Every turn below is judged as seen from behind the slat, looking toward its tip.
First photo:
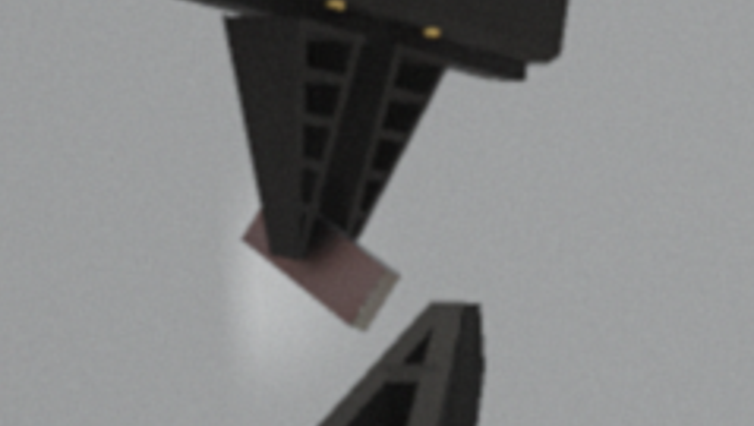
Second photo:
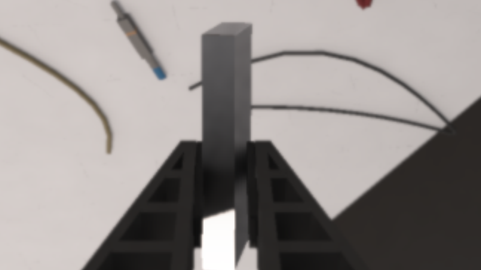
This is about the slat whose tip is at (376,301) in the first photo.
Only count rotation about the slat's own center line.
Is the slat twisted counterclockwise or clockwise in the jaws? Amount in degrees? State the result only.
counterclockwise, 13.0°

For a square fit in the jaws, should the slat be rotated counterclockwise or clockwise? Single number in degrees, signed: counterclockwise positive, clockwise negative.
-13.0

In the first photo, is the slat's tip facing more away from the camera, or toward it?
toward
